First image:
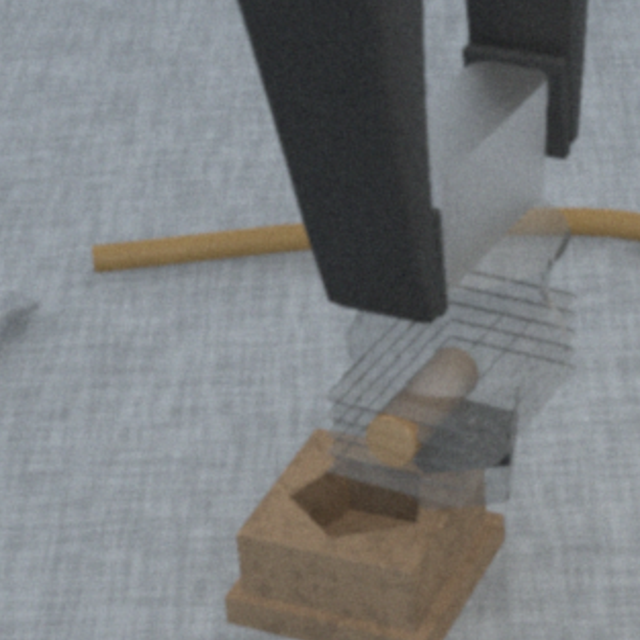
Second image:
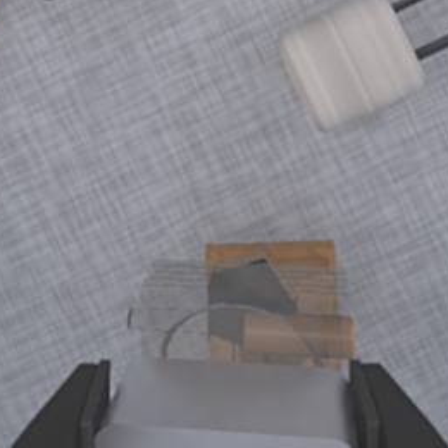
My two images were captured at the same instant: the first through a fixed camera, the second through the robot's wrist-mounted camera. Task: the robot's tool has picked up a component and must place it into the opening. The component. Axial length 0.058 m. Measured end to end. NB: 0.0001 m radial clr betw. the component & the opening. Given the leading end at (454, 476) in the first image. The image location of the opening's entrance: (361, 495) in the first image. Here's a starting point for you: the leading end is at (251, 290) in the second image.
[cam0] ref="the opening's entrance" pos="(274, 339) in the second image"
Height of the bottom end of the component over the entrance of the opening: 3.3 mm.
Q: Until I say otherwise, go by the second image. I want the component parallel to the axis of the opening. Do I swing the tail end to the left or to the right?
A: Right

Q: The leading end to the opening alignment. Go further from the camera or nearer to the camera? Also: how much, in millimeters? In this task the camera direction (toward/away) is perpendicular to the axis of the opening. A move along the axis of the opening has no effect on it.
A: Further, 13.1 mm

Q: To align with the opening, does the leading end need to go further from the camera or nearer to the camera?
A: Further

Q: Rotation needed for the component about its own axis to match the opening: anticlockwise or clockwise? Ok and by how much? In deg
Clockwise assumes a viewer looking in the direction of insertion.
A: Anticlockwise, 3°

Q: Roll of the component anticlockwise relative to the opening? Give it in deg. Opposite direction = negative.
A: -3

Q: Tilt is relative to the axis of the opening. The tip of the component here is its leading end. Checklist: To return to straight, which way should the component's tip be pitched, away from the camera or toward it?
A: The tip should be pitched 2° toward the camera.

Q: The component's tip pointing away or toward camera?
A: away
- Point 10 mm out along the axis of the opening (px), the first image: (356, 440)
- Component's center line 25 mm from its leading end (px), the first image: (456, 329)
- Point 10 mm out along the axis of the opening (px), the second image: (275, 364)
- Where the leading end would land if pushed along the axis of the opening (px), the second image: (251, 283)
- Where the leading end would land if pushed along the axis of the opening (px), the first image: (455, 494)

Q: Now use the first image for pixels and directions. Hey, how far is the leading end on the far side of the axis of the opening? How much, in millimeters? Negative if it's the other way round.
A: -1.2

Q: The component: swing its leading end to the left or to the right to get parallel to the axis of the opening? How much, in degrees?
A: Right, 3°

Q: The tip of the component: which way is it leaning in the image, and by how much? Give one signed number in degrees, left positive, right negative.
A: 3°
